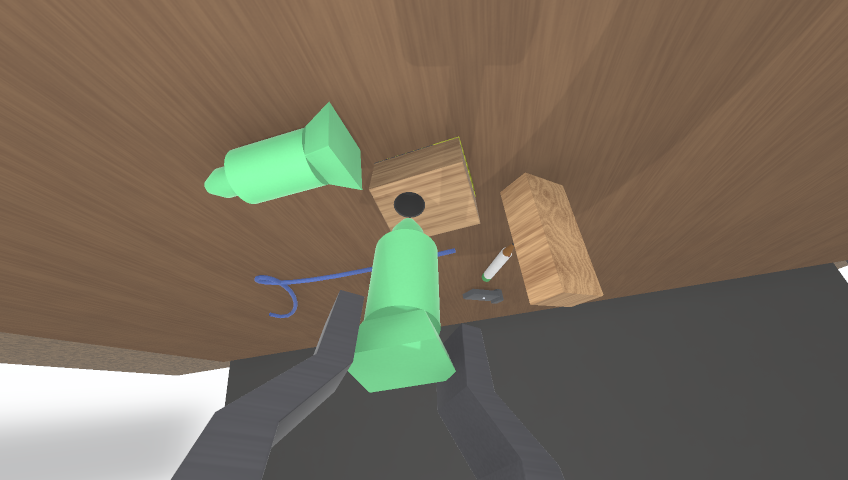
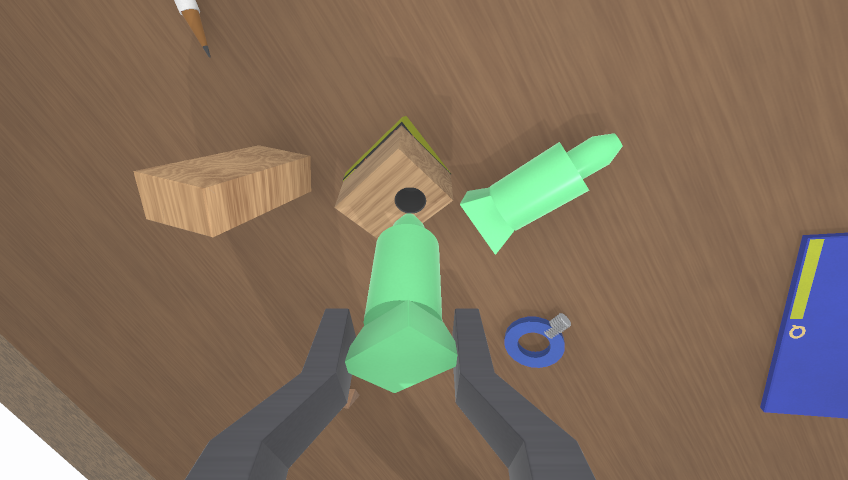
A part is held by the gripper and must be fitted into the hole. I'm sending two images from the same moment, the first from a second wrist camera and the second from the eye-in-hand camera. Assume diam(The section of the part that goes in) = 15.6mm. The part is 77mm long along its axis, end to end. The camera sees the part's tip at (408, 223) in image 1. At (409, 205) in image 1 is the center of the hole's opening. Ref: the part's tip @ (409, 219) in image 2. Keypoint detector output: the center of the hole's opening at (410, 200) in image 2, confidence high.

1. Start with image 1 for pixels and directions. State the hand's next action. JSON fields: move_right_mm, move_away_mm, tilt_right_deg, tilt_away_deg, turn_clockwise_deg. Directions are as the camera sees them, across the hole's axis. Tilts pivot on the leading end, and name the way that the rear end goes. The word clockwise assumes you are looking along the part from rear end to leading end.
{"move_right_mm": 0.0, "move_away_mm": 0.0, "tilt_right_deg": 0, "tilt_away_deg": 0, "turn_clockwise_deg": 0}

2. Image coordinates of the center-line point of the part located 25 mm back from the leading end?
(406, 258)

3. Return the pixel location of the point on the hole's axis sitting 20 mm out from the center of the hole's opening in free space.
(408, 228)

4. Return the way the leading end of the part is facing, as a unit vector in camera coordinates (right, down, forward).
[0.00, -0.67, 0.74]

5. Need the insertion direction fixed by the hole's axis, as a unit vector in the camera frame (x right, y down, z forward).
[0.00, -0.67, 0.74]

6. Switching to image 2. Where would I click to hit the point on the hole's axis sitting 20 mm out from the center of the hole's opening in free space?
(409, 224)

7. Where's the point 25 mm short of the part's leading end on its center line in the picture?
(407, 253)

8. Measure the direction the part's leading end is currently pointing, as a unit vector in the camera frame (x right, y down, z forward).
[0.00, -0.67, 0.74]

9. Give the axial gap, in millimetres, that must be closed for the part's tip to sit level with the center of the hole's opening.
15.9 mm

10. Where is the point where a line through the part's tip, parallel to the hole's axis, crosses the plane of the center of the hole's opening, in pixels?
(410, 200)

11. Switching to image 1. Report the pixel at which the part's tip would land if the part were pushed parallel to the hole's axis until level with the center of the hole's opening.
(409, 205)

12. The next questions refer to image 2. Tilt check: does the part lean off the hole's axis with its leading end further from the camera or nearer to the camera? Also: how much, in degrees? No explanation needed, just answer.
0°
